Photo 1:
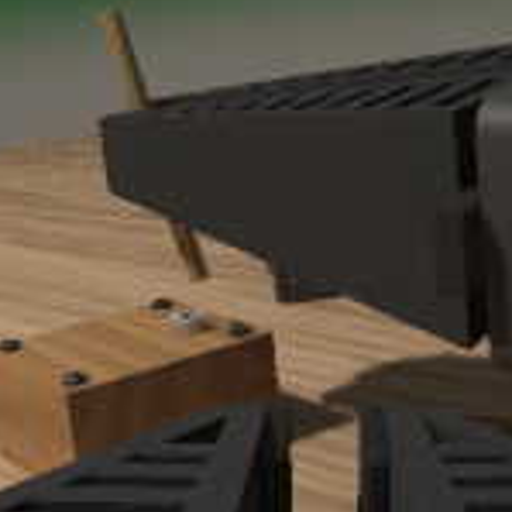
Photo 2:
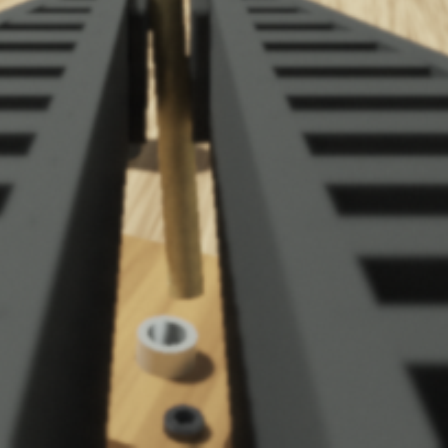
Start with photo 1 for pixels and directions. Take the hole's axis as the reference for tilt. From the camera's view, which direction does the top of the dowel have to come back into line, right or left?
Right
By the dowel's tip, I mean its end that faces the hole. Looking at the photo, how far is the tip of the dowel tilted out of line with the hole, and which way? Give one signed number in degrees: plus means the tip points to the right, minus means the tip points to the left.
11.7°
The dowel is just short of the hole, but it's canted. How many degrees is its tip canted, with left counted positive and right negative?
-11.7°
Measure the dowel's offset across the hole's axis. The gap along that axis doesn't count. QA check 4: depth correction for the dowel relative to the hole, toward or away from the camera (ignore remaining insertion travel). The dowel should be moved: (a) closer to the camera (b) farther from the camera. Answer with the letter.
b
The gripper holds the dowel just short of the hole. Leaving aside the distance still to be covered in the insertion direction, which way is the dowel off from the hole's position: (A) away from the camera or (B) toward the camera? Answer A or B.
B
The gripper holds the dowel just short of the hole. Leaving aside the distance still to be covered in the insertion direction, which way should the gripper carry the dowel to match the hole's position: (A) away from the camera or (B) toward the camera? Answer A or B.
A
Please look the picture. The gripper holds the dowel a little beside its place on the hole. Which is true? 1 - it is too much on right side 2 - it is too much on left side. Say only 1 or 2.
1
